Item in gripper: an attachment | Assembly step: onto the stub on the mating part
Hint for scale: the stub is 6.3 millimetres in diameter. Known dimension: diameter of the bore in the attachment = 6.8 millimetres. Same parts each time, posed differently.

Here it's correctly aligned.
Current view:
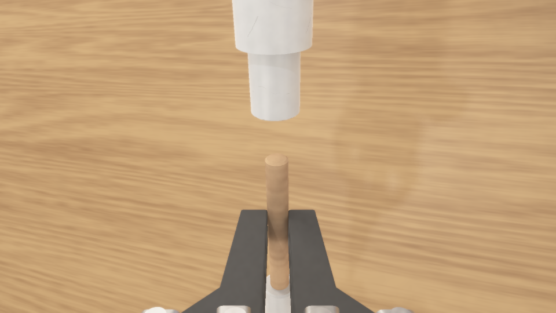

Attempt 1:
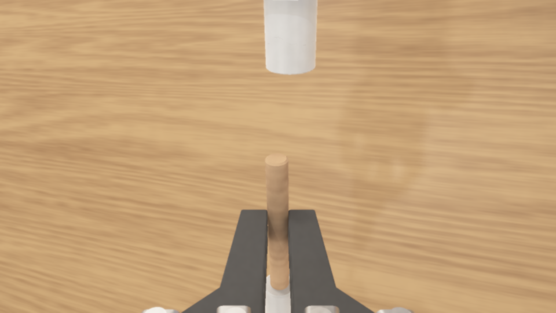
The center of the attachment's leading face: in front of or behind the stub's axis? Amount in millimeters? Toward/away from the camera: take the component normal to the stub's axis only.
4 mm behind

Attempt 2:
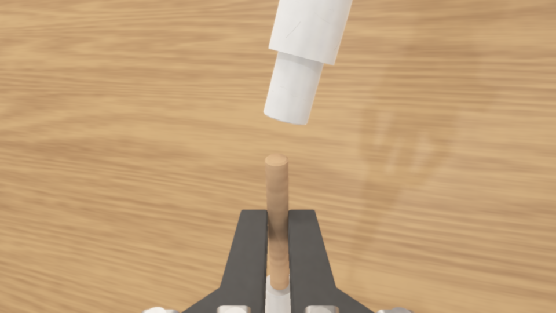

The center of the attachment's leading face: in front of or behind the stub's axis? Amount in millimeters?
5 mm behind

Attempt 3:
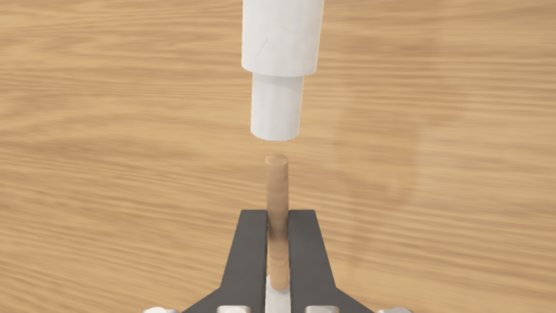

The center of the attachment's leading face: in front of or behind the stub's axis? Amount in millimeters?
2 mm in front

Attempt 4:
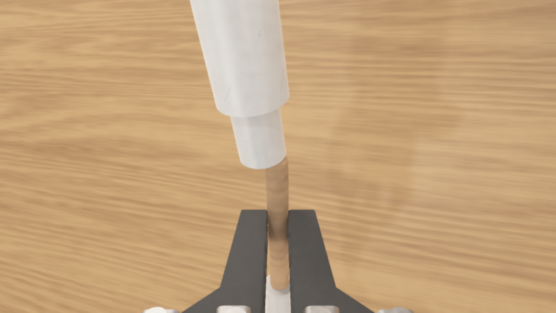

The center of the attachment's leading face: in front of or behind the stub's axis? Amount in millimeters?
2 mm in front

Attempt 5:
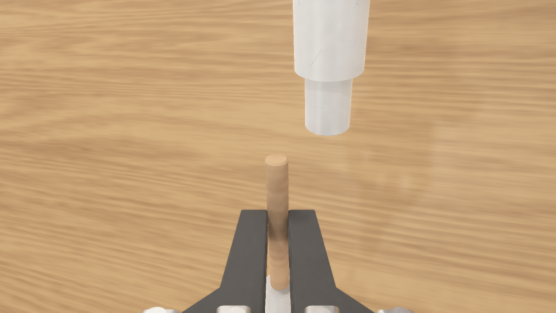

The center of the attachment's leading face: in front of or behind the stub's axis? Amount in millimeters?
8 mm behind

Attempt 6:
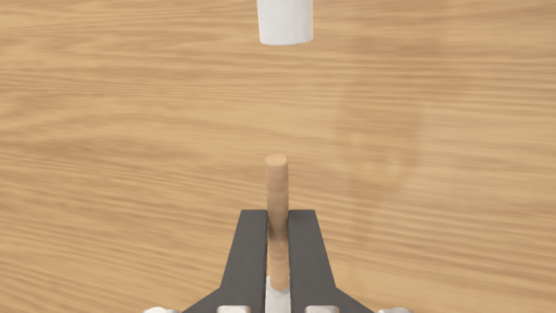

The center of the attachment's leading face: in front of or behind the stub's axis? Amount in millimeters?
2 mm behind

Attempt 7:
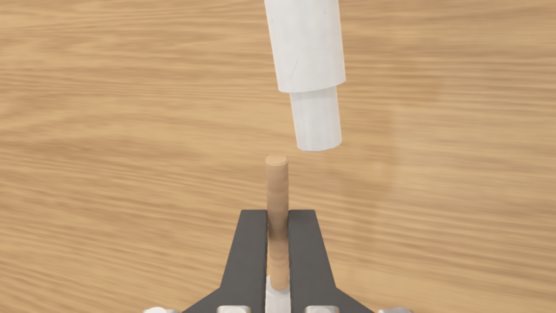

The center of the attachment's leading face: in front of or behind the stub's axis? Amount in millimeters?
4 mm behind
